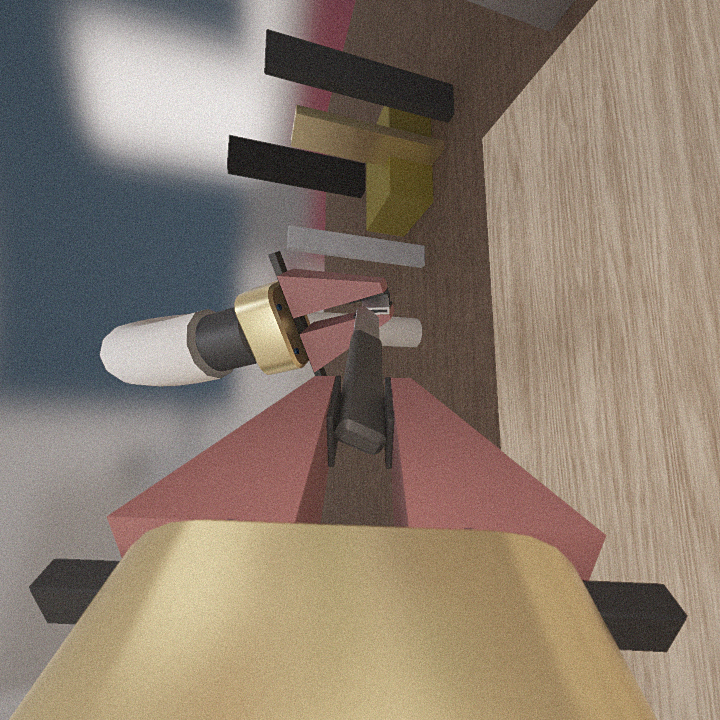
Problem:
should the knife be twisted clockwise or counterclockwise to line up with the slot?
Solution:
counterclockwise
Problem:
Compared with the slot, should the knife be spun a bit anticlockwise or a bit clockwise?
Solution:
anticlockwise
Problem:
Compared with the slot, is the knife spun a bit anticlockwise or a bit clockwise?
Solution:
clockwise
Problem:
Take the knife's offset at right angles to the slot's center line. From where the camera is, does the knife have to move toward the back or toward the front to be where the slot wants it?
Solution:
back
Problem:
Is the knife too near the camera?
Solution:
Yes
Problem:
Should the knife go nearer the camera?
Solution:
No
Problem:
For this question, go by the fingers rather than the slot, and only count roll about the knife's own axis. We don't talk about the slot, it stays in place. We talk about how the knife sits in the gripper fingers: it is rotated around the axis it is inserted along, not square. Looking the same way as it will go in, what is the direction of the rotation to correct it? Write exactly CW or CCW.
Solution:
CCW
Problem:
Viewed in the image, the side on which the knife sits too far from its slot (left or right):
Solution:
Left
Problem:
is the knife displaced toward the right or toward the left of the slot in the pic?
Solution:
toward the left
